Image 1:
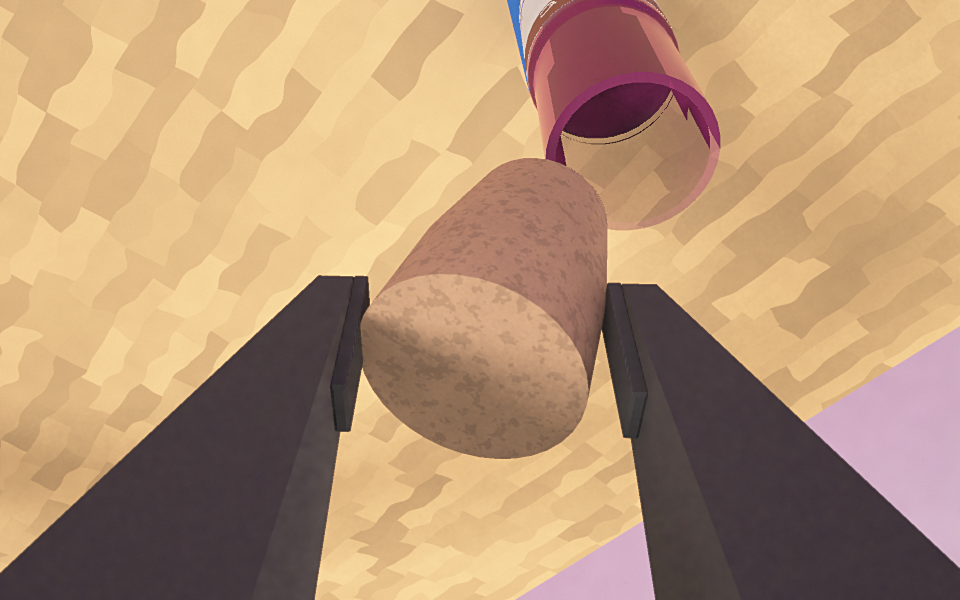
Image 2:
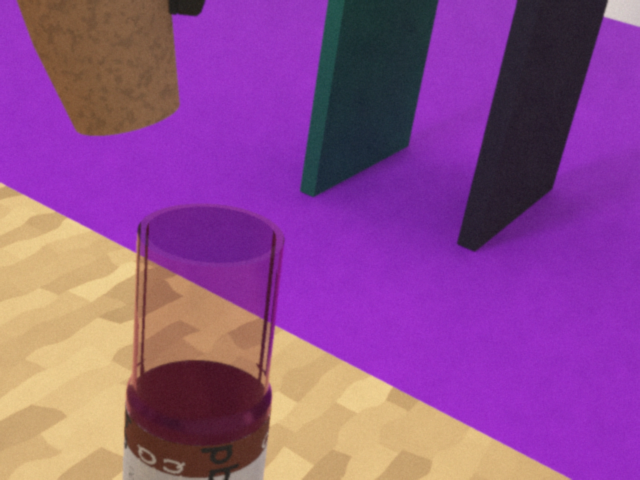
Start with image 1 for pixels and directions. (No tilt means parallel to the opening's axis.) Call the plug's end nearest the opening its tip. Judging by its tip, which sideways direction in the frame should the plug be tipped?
Left
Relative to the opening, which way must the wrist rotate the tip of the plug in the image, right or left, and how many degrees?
Left, 16.0 degrees
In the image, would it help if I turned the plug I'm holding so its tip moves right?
No
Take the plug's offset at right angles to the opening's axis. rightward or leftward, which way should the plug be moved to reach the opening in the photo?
rightward
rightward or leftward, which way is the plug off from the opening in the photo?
leftward
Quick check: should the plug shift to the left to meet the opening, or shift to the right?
It should shift to the right.
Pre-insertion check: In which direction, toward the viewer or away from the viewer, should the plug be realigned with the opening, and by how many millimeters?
Away from the viewer, 7.8 mm
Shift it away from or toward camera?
Away
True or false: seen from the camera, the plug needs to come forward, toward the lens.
False
